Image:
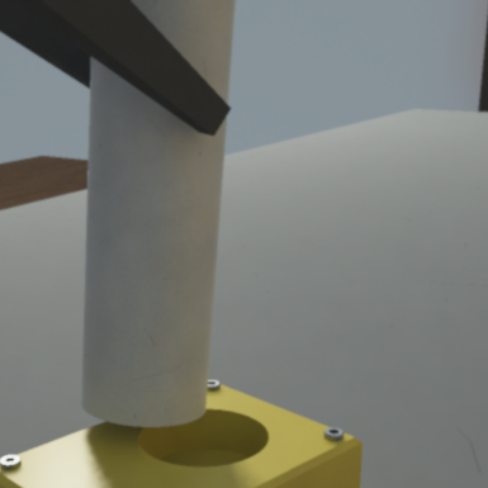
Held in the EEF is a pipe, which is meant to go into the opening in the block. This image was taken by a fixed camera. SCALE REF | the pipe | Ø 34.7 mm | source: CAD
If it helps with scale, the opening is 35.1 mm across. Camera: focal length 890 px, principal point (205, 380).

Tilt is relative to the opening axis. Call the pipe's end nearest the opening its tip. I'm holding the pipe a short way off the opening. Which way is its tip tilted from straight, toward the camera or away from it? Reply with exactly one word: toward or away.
toward
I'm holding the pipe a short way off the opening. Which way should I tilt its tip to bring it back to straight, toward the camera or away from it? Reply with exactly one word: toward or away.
away
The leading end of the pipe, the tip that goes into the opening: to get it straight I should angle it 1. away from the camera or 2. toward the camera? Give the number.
1
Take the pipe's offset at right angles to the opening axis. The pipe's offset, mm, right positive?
-16.0 mm
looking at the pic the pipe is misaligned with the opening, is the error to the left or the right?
to the left
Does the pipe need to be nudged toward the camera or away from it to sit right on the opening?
Toward it
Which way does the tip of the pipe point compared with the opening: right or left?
Left
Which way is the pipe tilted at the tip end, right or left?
Left
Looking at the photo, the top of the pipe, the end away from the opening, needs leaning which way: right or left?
left
